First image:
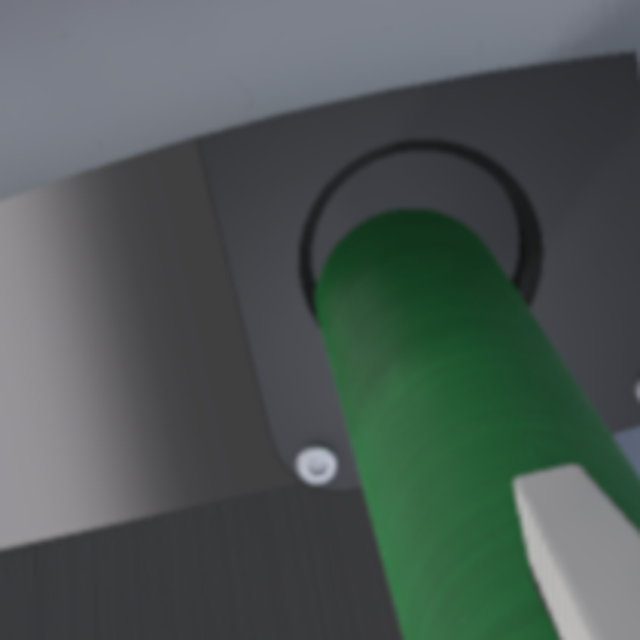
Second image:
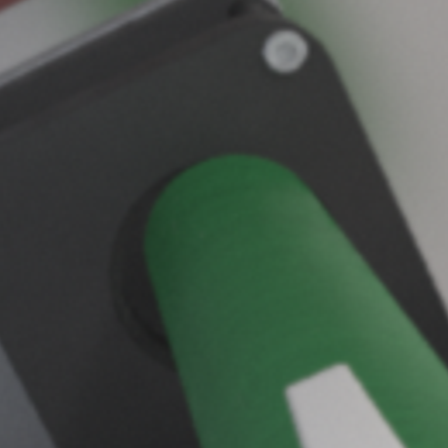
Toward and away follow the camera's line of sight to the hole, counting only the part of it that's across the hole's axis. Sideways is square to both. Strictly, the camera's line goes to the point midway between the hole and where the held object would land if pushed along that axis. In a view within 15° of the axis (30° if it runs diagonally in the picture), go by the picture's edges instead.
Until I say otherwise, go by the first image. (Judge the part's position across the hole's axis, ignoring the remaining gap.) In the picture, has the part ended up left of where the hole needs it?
Yes
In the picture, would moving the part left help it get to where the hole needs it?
No
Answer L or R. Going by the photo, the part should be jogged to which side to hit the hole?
R
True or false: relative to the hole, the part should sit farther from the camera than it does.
False
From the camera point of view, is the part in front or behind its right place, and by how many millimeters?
Behind, 3.3 mm
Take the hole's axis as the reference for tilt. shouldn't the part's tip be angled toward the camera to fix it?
no
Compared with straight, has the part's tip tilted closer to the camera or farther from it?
Closer to the camera.
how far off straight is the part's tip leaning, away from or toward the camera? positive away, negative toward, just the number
-2.1°
